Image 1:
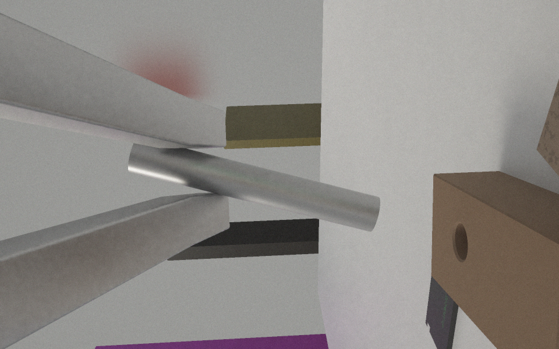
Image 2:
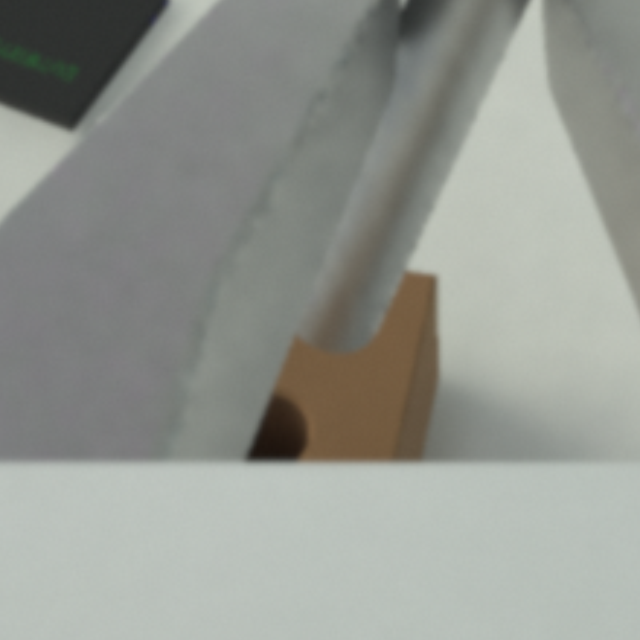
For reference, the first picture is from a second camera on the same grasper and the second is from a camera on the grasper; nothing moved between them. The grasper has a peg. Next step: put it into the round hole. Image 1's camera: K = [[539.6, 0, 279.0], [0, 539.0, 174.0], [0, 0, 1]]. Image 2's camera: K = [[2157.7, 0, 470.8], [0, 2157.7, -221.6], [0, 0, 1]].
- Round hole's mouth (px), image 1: (459, 241)
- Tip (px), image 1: (374, 214)
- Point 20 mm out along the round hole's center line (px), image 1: (383, 245)
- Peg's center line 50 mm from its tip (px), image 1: (183, 166)
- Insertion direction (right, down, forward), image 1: [1.00, -0.04, 0.05]
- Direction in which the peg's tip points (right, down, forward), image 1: [0.97, 0.24, 0.05]
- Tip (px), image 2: (332, 310)
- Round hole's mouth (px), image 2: (261, 432)
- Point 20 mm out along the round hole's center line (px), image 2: (247, 317)
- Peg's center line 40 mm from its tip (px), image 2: (451, 36)
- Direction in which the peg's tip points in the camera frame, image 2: [-0.28, 0.72, 0.64]
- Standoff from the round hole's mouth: 22 mm
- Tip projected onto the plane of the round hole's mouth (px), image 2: (342, 439)
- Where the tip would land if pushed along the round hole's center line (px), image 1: (459, 210)
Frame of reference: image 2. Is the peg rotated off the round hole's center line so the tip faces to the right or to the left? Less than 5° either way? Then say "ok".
Left
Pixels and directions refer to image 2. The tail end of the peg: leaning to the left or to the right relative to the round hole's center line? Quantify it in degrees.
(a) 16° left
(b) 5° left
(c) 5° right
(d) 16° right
d
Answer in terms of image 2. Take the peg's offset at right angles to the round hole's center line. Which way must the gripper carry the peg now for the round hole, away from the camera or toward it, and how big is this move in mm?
Away from the camera, 2 mm.
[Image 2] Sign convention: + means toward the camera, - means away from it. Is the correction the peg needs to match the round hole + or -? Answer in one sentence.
The correction is -.
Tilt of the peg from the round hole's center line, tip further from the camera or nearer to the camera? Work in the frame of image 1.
Further
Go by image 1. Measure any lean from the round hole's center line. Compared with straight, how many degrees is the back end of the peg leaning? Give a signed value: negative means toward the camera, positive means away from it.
-2°
